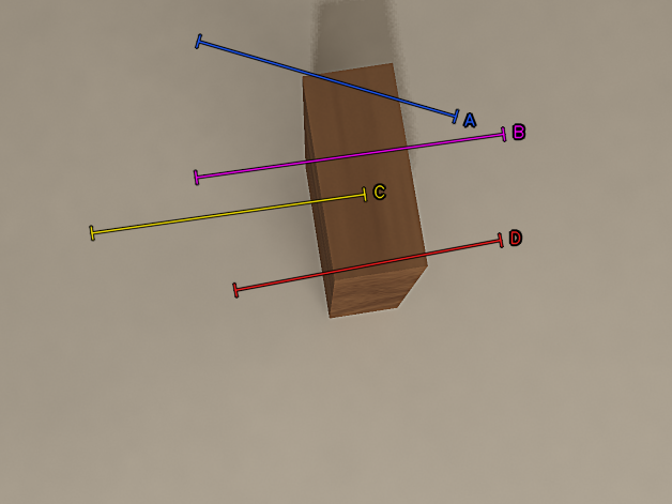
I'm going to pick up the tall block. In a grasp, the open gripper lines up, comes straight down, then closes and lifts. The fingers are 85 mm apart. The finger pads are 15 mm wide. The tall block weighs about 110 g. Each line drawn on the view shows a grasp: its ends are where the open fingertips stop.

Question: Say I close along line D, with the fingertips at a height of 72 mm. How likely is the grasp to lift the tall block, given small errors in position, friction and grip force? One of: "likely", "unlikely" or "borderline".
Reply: likely
